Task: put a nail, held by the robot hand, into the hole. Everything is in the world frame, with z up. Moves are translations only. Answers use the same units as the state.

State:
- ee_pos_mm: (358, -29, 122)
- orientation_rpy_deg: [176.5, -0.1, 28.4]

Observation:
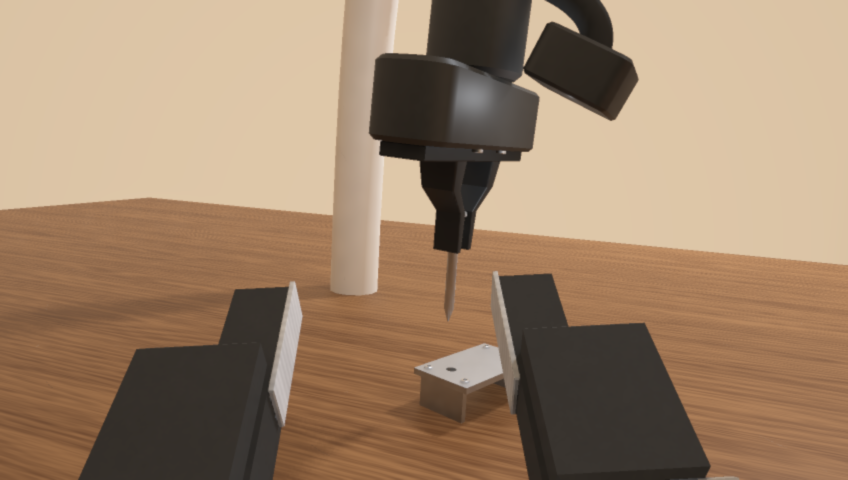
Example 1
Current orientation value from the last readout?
[176.5, -0.1, 28.4]
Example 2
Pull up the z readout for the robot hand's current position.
122
